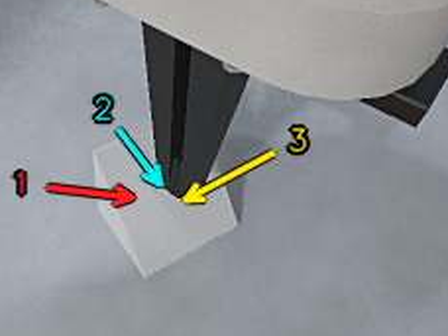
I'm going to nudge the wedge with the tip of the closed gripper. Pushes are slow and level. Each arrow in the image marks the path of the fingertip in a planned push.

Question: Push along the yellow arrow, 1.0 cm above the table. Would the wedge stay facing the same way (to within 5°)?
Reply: No.
